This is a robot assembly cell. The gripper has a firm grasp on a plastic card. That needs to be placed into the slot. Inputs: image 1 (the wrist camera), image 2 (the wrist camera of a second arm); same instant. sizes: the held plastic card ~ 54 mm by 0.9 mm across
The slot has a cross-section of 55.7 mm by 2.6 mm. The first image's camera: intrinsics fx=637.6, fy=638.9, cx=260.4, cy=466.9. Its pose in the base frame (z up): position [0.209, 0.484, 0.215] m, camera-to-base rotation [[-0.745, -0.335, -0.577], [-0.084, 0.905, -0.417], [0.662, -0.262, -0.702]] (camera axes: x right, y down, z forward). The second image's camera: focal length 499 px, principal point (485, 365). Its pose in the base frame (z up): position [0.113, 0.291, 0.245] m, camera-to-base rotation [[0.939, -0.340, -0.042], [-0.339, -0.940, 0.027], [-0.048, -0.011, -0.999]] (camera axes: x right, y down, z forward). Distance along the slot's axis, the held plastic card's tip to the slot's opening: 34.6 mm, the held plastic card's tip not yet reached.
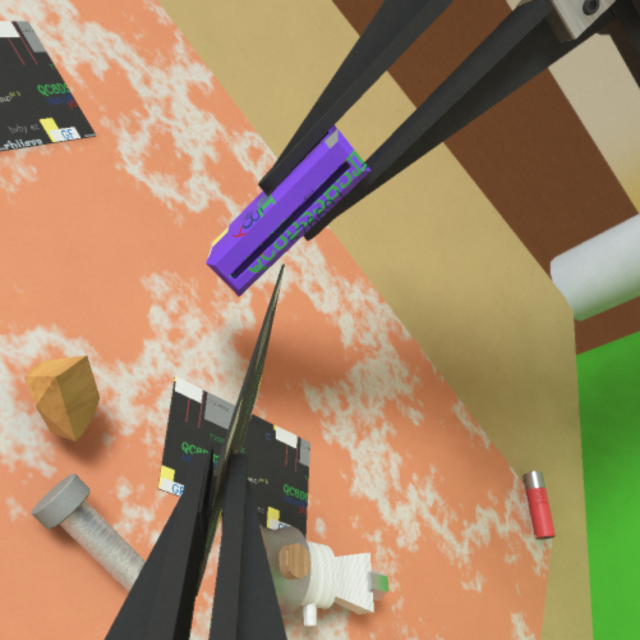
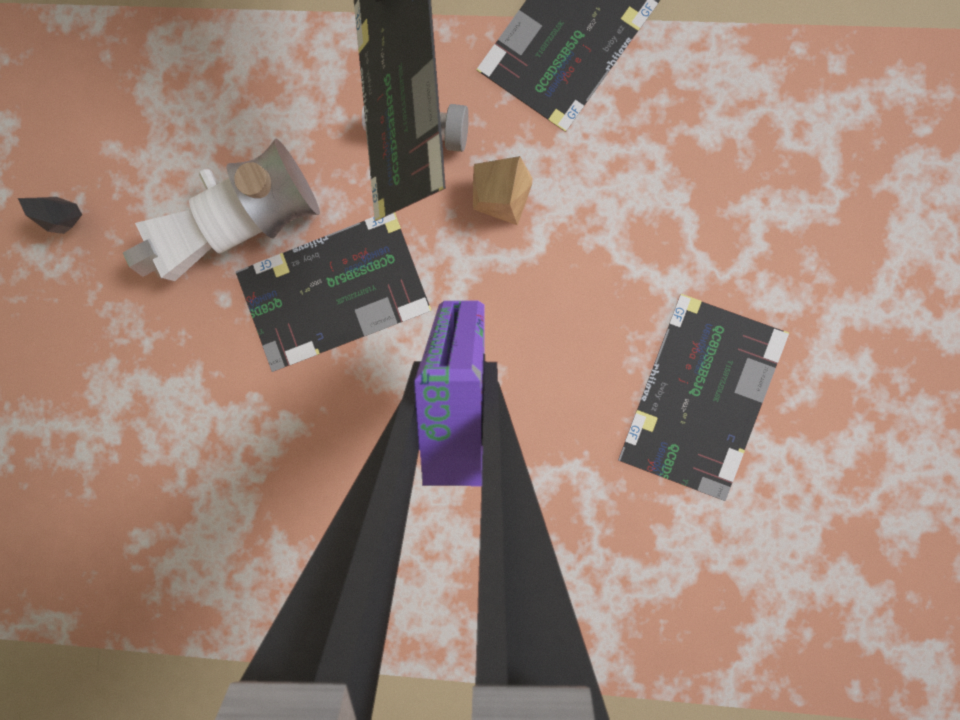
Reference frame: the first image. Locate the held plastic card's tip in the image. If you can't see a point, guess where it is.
(269, 334)

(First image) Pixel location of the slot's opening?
(287, 223)

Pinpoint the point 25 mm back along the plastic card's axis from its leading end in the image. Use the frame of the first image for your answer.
(253, 383)

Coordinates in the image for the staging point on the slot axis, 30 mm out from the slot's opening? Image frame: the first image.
(289, 244)

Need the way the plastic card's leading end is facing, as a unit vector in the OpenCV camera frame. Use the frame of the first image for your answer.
[0.19, -0.73, 0.65]

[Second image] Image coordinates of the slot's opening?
(451, 328)

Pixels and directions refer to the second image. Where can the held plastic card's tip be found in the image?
(405, 207)

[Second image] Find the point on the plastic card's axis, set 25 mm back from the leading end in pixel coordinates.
(398, 129)

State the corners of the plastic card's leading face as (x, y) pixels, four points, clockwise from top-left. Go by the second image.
(375, 220), (440, 189), (443, 189), (378, 220)

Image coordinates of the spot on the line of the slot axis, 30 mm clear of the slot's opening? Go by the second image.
(448, 234)

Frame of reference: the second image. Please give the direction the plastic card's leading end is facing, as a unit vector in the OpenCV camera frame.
[0.07, 0.99, 0.12]

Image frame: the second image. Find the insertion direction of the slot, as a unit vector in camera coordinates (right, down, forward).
[0.00, 0.90, 0.43]

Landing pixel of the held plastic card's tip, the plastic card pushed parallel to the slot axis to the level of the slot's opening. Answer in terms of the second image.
(412, 304)

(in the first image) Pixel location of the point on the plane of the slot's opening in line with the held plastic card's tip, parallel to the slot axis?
(270, 301)

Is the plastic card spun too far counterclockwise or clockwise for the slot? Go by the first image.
Counterclockwise

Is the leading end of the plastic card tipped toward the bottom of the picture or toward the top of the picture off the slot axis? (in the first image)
Up

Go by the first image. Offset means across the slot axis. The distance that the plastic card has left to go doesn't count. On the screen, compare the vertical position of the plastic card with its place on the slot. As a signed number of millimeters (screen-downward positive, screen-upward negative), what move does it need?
-28 mm

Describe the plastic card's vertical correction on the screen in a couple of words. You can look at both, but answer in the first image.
Move it up

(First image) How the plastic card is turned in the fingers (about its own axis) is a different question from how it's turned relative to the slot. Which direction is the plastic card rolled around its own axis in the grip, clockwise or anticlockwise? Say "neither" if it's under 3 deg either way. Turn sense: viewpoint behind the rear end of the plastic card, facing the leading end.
Clockwise

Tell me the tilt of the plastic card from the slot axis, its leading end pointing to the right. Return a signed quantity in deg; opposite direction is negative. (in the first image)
+10

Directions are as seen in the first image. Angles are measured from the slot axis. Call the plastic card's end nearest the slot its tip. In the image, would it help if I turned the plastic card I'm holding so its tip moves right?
No
